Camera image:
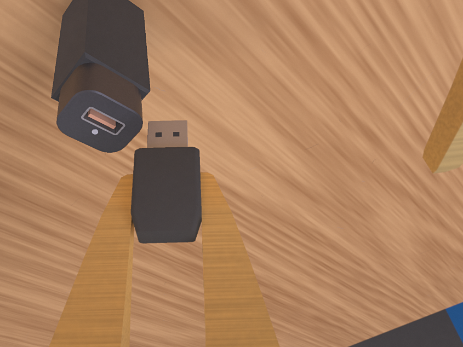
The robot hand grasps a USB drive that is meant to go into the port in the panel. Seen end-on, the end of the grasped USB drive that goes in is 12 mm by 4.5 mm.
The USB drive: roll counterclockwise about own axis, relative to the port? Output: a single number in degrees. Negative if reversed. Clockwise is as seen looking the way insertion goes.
+41.9
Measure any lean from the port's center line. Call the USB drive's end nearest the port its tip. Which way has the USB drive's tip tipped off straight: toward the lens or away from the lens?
Toward the lens, by 7.8°.
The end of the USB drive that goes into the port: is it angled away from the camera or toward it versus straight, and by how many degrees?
Toward the camera, 7.8°
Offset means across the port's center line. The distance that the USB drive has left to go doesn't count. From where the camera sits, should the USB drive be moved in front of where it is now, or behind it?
behind
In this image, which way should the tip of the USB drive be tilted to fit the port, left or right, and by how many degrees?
Left, 4.8 degrees
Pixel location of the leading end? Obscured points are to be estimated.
[168, 124]
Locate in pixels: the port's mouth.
[103, 121]
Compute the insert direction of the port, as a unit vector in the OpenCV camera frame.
[-0.12, -0.76, 0.63]
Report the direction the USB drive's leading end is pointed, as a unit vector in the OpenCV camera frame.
[-0.03, -0.84, 0.54]
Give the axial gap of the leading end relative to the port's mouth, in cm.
0.84 cm
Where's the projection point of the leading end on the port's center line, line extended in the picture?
[103, 139]
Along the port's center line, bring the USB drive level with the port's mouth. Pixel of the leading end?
[166, 107]
